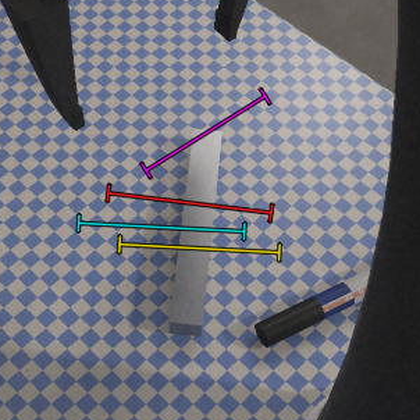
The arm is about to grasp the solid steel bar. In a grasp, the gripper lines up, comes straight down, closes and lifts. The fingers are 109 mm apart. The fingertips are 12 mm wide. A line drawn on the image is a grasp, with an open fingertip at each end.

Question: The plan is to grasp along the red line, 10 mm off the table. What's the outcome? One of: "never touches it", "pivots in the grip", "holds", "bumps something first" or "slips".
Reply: holds
